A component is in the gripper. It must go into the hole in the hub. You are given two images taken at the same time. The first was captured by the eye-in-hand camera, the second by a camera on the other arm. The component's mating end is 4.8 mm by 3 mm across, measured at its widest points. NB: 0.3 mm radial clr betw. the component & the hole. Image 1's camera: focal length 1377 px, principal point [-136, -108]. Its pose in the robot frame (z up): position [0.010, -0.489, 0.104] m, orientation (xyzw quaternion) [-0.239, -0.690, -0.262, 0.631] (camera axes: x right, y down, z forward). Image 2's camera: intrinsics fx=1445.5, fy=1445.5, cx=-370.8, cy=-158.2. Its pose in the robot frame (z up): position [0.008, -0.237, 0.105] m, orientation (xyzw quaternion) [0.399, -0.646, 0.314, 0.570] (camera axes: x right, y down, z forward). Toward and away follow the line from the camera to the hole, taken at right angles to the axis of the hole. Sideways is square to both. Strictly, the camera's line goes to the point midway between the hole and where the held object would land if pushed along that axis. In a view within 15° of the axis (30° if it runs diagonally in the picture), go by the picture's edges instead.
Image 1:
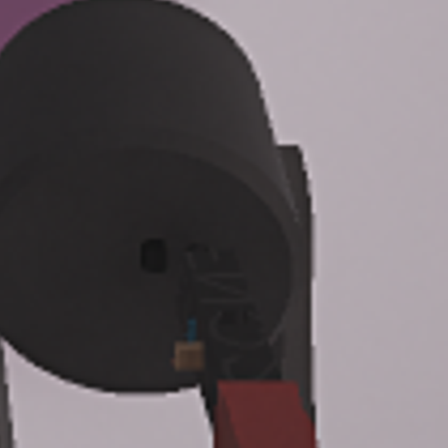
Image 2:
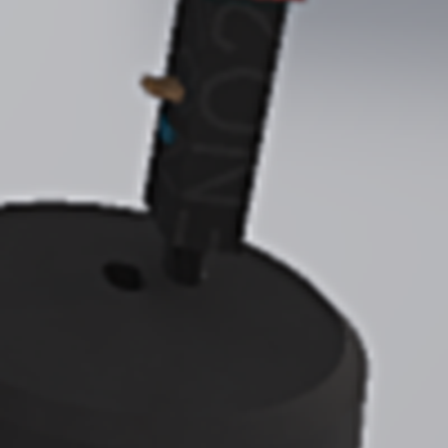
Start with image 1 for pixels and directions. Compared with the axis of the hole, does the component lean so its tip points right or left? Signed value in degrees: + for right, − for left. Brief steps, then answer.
Tip at [196, 257]
30 mm back along its center line: [256, 436]
If it were straight, that would be at [226, 438]
The difference has a component of 30.1 px right
At about 9.71 px/mm, that's 30.1 / 9.71 = 3.1 mm
Its rear end leans asin(3.1 / 30) = 6° that way, so its tip points left
So: -6
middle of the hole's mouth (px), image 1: [154, 256]
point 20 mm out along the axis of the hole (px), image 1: [168, 368]
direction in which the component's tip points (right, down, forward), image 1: [0.01, -0.38, 0.92]
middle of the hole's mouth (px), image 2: [123, 276]
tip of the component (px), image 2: [181, 274]
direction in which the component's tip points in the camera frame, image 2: [-0.09, 0.98, 0.19]
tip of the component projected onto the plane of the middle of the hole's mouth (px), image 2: [180, 277]
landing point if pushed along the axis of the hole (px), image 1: [196, 256]
